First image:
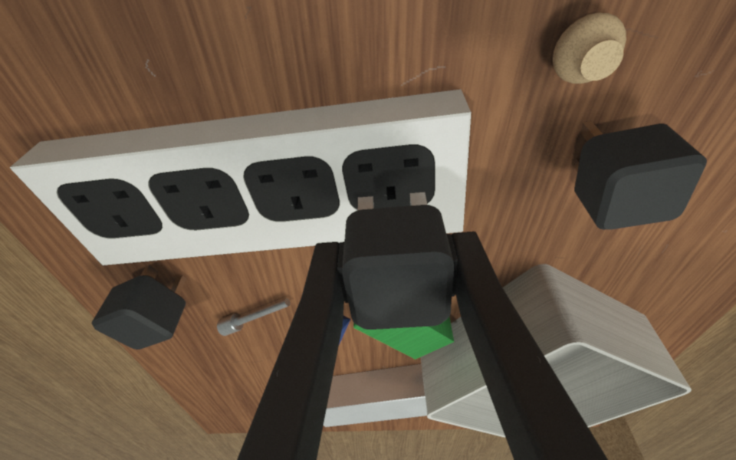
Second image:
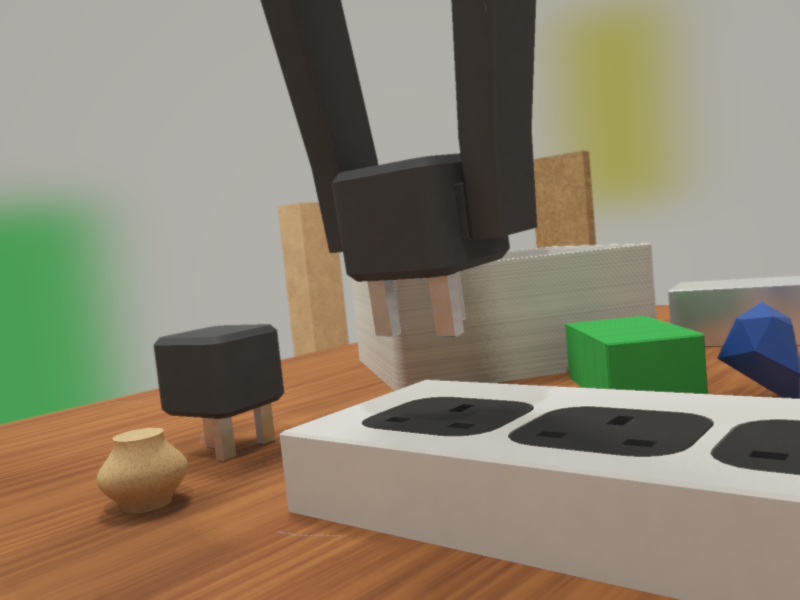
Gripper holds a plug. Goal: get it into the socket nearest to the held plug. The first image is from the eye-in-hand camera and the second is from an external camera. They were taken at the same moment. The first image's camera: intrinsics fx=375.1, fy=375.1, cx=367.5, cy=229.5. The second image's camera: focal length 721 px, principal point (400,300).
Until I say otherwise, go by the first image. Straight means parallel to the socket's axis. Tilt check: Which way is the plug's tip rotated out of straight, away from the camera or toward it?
The tip is rotated 4° away from the camera.
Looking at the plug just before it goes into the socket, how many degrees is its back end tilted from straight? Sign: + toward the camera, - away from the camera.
+4°
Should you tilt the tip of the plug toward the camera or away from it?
toward
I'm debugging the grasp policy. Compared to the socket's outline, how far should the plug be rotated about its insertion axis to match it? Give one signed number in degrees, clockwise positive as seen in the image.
-2°
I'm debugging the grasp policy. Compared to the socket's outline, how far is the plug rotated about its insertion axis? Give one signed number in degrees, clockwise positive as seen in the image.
2°
